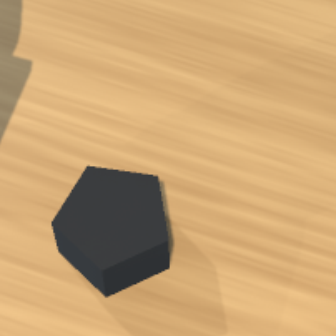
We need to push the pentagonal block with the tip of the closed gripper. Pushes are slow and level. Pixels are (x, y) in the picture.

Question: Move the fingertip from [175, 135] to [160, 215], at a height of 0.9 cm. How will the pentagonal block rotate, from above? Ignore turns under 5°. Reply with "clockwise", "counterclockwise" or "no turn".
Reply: clockwise
